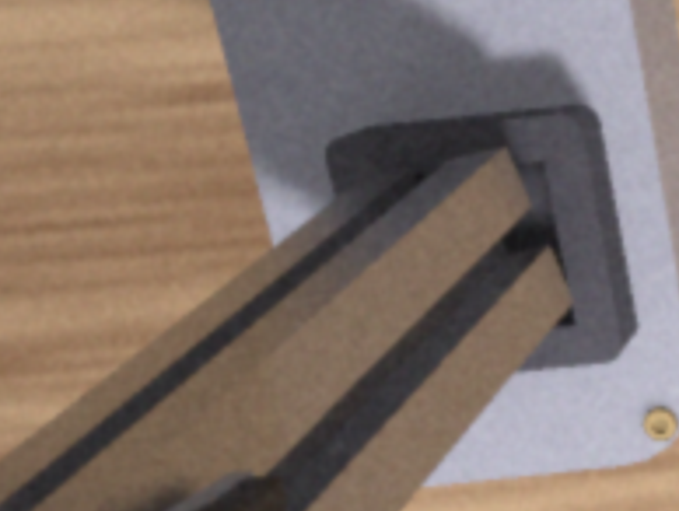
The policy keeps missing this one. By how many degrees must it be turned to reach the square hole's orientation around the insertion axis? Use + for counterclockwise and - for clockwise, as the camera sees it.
-9°
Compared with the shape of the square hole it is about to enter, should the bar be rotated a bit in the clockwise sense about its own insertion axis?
Yes
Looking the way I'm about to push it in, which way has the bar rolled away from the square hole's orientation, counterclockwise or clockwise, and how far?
Counterclockwise, 9°.
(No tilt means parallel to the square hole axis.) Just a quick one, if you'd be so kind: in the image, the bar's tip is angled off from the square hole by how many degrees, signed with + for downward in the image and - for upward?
-12°
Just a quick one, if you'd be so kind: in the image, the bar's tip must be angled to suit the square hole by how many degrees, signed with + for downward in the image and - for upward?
+12°
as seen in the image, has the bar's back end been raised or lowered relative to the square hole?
it's been lowered.
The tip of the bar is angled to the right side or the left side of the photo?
It is angled to the right side.
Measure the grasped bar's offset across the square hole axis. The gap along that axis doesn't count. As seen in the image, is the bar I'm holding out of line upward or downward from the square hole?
upward
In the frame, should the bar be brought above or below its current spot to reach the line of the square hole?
Below
